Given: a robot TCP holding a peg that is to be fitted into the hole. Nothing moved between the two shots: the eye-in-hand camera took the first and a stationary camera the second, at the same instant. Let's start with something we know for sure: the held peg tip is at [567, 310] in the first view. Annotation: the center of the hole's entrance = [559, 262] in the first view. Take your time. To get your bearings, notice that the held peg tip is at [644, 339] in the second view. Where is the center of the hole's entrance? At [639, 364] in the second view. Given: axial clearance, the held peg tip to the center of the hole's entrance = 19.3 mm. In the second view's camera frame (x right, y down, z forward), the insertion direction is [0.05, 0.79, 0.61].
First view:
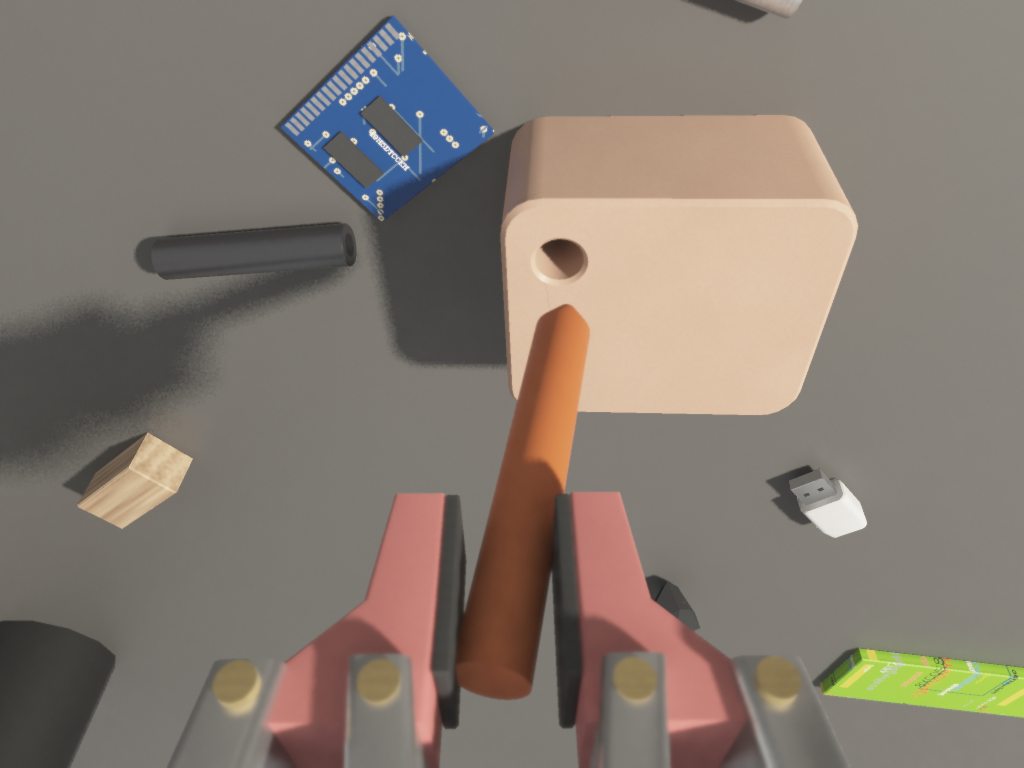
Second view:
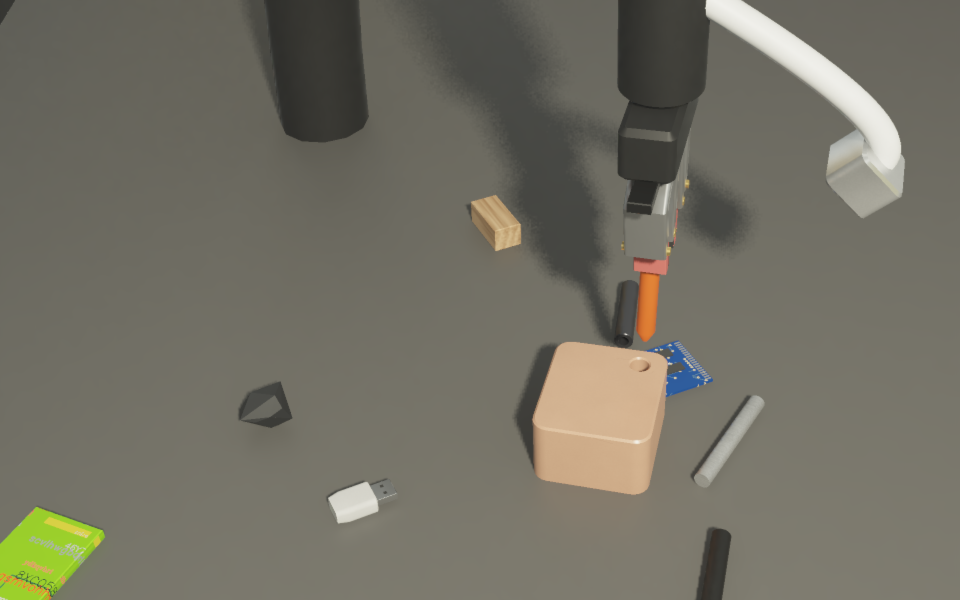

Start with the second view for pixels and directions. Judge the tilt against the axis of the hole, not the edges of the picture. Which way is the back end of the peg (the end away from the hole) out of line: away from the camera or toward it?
Away from the camera
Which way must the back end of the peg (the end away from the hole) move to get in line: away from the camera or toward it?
Toward it
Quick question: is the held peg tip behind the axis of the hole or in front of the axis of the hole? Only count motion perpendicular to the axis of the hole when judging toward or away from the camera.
in front
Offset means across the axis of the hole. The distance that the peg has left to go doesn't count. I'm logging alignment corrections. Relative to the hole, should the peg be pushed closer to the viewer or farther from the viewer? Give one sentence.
It should be pushed farther from the viewer.
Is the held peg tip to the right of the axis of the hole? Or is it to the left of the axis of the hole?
right
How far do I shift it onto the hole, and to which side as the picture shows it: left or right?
2.2 mm to the left
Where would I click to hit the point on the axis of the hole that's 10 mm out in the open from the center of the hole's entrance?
[640, 350]
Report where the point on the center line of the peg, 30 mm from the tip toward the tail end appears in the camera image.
[648, 292]
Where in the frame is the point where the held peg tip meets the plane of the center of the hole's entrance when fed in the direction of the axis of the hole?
[643, 366]
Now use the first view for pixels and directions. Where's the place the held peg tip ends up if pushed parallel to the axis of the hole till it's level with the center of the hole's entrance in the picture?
[567, 253]
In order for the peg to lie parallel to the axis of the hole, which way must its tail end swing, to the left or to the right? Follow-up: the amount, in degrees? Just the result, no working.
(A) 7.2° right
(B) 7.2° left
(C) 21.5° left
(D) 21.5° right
A
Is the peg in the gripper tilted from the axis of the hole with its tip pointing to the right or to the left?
right
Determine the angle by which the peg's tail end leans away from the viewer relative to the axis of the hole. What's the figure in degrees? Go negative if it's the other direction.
-0.4
